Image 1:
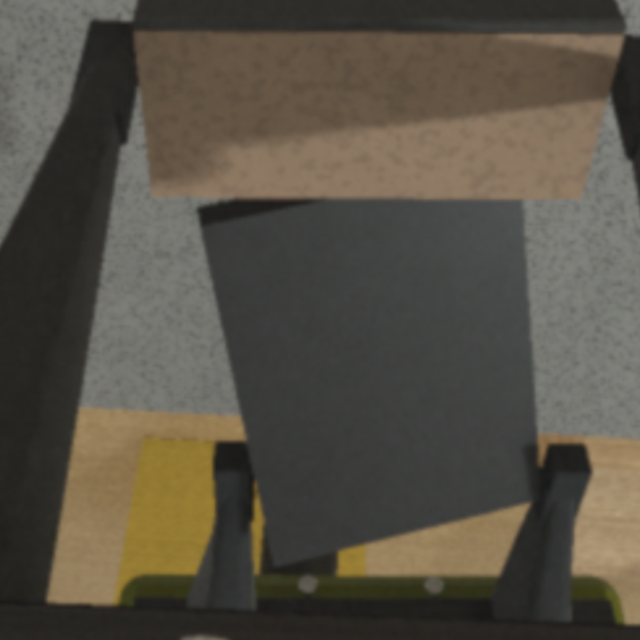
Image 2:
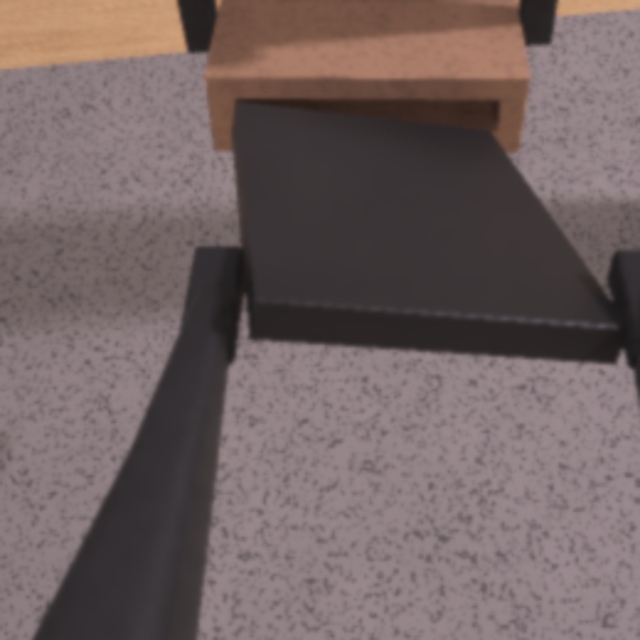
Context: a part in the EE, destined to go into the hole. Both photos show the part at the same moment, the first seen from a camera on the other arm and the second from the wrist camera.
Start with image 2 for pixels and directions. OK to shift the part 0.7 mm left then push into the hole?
Not yet. That move goes the wrong way. Tilt the part's back end 8.8° left and 14.6° farther from the camera, pivoting on its leading end. Twist it 10.8° counterclockwise, as seen from its back end. Move the part 0.7 mm right. Then guide it straight in.
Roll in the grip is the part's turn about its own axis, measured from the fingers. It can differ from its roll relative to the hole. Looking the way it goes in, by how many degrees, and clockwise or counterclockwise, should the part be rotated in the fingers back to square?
It should be rotated 9.6° counterclockwise back to square.
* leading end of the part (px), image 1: (357, 181)
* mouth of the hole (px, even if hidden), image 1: (363, 157)
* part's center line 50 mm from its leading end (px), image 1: (388, 400)
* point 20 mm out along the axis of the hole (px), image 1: (357, 236)
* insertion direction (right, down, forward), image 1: [0.01, -0.77, -0.63]
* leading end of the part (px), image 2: (363, 130)
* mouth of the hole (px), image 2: (366, 116)
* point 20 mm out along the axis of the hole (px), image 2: (365, 171)
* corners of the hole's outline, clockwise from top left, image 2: (234, 99), (499, 101), (495, 132), (237, 130)
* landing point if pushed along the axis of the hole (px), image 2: (363, 115)
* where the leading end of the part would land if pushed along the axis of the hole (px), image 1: (359, 157)
